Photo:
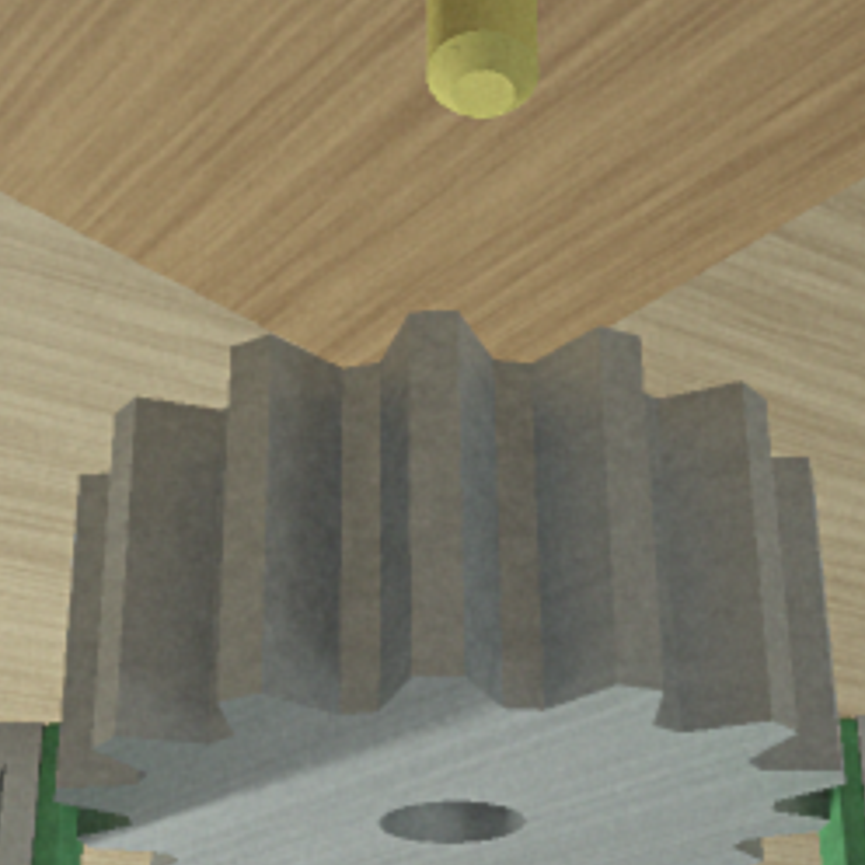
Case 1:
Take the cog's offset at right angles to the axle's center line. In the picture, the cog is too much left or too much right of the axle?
Too much left
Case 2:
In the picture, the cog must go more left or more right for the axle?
More right
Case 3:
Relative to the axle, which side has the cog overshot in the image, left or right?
Left
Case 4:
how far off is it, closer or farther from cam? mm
closer, 1.1 mm
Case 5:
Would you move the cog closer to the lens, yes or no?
No
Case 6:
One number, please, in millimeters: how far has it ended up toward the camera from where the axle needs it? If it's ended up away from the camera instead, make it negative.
+1.1 mm
